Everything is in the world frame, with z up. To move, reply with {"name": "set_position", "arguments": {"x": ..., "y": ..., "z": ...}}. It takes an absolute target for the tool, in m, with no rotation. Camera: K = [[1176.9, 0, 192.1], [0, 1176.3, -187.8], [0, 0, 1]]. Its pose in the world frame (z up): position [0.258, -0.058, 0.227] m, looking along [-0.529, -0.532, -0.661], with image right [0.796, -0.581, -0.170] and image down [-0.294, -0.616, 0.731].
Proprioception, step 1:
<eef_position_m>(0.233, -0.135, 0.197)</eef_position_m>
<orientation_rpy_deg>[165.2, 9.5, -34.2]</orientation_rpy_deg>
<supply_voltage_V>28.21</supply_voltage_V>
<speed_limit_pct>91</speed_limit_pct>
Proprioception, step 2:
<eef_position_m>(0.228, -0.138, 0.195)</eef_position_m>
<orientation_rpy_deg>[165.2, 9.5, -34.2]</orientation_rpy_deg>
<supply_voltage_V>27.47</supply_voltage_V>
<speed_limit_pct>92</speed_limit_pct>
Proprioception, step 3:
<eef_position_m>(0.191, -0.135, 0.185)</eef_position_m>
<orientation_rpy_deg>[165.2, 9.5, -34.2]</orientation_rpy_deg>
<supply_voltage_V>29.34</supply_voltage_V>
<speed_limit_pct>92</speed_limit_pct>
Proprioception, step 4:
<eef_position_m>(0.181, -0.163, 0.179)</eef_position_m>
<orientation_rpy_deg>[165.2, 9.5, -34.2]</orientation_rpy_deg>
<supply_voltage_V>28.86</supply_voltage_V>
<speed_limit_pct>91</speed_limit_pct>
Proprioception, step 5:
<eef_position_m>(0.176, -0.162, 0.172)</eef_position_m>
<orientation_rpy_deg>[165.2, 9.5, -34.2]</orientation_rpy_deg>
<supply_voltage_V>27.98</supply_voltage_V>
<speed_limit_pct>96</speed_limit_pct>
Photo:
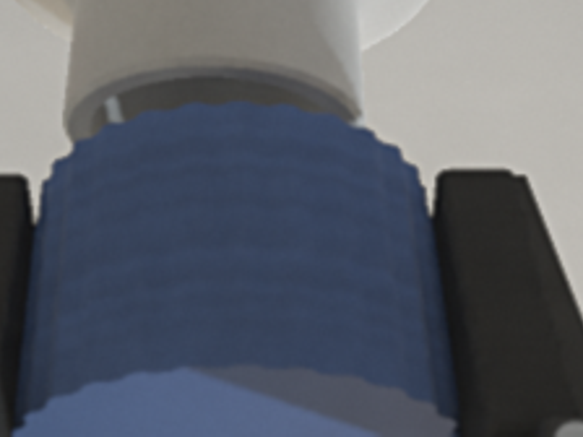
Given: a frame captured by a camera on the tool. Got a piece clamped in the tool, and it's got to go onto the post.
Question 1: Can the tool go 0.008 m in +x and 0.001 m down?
{"name": "set_position", "arguments": {"x": 0.184, "y": -0.162, "z": 0.171}}
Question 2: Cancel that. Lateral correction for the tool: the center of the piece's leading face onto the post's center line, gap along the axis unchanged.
{"name": "set_position", "arguments": {"x": 0.174, "y": -0.161, "z": 0.172}}
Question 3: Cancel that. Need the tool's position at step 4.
(0.181, -0.163, 0.179)
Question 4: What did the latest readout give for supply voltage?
27.98 V
